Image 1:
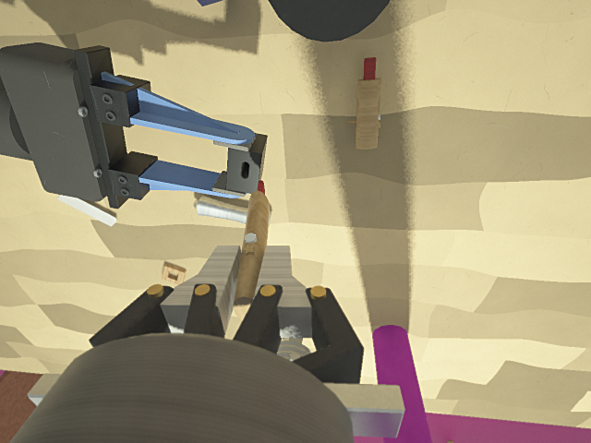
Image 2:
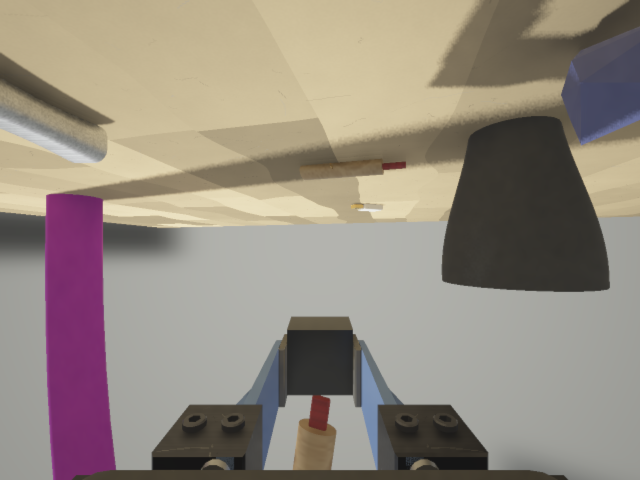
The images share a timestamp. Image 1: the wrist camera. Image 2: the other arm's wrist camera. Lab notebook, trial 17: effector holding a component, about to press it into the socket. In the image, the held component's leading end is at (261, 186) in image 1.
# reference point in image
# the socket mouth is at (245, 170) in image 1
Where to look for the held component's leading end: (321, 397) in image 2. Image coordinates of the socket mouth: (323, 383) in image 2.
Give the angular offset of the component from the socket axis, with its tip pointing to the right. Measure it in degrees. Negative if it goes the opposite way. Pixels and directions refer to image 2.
7
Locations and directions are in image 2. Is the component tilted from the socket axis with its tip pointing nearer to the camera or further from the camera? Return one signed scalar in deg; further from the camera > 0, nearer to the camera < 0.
-4
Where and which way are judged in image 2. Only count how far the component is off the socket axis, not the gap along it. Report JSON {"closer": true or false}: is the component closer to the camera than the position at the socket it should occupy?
{"closer": false}
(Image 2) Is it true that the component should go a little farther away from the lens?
No
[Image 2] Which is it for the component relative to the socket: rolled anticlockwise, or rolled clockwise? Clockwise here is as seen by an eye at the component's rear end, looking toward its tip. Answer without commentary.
anticlockwise
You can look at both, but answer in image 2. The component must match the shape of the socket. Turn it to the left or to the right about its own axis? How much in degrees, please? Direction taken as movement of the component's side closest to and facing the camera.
right, 14°
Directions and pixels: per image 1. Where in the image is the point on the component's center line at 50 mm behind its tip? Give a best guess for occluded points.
(252, 265)
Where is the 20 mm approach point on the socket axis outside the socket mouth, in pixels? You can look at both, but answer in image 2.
(323, 428)
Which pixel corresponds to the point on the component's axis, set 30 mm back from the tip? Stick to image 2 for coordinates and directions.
(313, 456)
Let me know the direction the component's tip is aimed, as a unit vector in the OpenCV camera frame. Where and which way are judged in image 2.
[0.13, -0.99, -0.11]
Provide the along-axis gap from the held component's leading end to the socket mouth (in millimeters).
12.5 mm
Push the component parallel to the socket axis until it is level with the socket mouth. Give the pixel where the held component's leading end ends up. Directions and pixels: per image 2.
(321, 371)
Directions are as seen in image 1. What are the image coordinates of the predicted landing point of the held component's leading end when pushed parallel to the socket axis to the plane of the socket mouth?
(264, 175)
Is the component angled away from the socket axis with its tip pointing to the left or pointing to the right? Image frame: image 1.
left
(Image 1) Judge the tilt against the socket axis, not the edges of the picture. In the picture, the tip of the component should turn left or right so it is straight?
right
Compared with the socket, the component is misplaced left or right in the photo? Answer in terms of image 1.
Right
